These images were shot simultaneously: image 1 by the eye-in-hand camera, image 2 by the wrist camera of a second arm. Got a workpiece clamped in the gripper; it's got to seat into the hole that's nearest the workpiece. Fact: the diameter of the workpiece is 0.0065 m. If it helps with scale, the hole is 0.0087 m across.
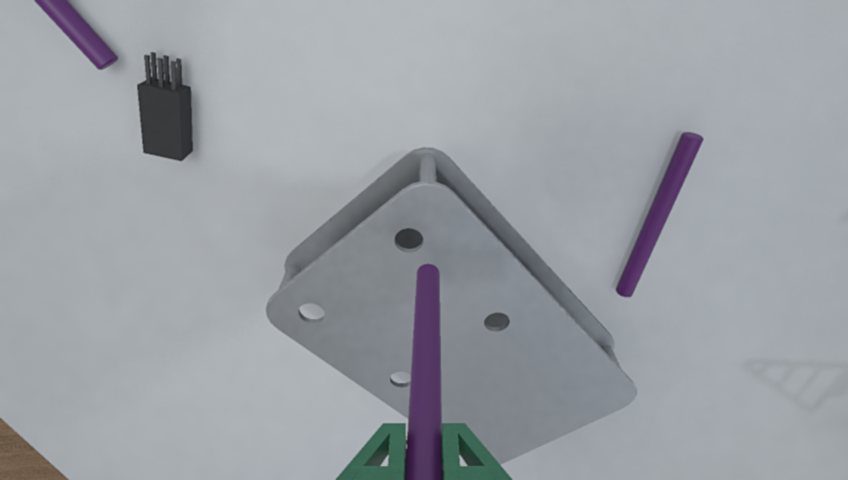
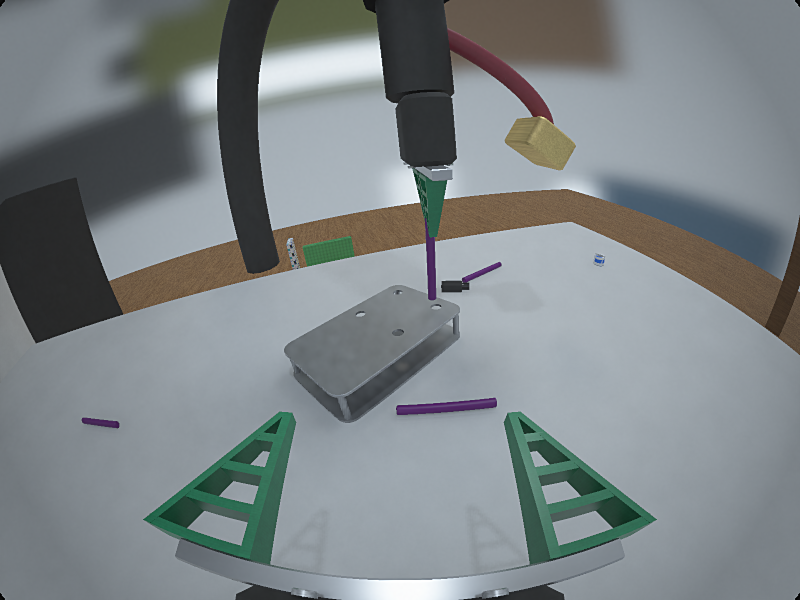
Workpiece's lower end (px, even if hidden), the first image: (428, 272)
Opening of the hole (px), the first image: (408, 240)
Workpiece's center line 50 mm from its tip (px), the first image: (424, 427)
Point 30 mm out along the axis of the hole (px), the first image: (405, 309)
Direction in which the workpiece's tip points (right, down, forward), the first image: [0.02, -0.52, 0.85]
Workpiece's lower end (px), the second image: (432, 298)
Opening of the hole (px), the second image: (436, 306)
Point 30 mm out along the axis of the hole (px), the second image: (434, 273)
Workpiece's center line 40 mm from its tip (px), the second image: (430, 249)
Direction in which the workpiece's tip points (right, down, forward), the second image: [0.07, 0.88, 0.47]
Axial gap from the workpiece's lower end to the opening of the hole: 11.0 mm
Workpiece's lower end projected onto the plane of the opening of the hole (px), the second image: (433, 310)
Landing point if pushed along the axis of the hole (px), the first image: (427, 250)
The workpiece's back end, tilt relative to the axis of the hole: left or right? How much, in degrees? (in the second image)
Right, 2 degrees
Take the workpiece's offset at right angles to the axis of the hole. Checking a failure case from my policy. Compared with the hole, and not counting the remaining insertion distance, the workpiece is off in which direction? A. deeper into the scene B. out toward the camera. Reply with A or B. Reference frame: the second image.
B
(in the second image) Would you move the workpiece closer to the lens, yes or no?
No
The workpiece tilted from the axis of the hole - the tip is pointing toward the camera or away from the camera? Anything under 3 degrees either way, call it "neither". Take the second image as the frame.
neither
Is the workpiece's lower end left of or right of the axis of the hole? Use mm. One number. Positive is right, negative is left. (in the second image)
-2.6
